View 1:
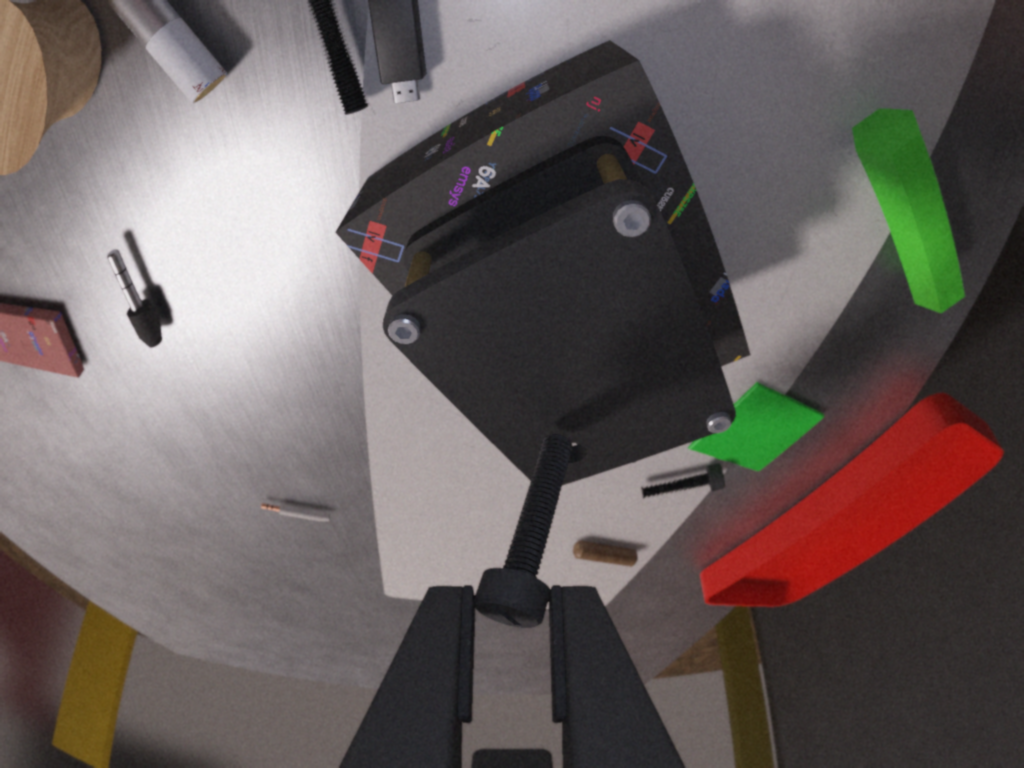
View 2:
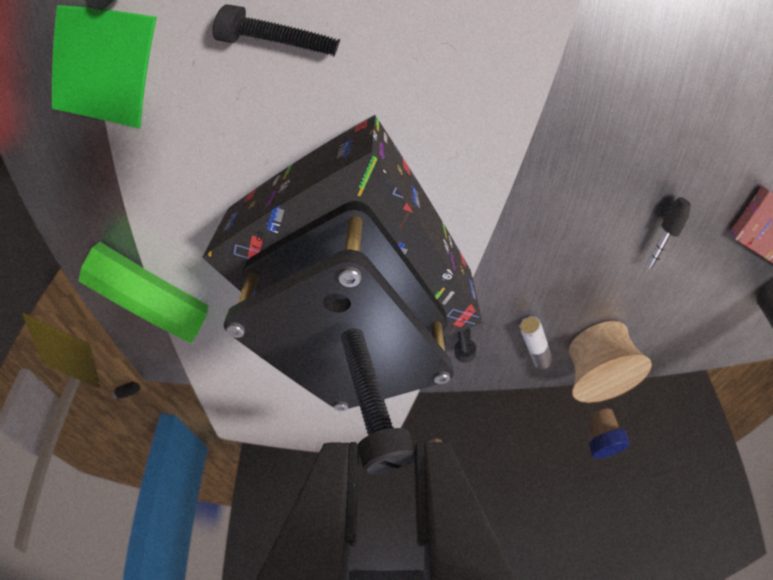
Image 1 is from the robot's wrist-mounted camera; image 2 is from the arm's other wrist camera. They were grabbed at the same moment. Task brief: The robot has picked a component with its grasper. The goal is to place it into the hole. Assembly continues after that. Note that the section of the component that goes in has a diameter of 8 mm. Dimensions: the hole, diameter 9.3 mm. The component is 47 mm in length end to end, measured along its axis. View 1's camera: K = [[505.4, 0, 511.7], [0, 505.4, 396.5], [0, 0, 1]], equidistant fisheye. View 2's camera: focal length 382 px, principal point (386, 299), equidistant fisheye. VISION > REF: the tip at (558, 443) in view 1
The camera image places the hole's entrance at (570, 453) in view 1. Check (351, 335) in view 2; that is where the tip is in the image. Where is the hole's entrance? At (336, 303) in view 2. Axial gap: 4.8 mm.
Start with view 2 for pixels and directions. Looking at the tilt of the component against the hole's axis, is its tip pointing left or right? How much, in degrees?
16° left
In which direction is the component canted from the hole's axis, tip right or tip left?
Left
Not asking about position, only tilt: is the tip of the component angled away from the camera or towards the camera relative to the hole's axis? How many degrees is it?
3° away
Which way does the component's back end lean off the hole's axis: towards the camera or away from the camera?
Towards
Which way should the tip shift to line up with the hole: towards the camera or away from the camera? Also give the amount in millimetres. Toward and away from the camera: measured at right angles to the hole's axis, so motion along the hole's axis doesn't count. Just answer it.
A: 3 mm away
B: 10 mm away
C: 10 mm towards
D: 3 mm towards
C
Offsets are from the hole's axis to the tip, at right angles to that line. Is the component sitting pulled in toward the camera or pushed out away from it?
Pushed out away from the camera, 10 mm.
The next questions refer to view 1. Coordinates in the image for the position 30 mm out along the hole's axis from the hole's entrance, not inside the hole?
(578, 550)
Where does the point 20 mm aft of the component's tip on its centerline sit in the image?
(539, 508)
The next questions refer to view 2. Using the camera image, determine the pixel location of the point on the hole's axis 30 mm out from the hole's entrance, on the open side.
(328, 382)
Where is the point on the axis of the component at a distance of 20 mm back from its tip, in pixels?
(366, 384)
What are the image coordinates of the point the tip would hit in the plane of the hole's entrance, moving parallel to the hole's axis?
(352, 324)
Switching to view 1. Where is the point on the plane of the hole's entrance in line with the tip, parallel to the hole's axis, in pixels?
(557, 428)
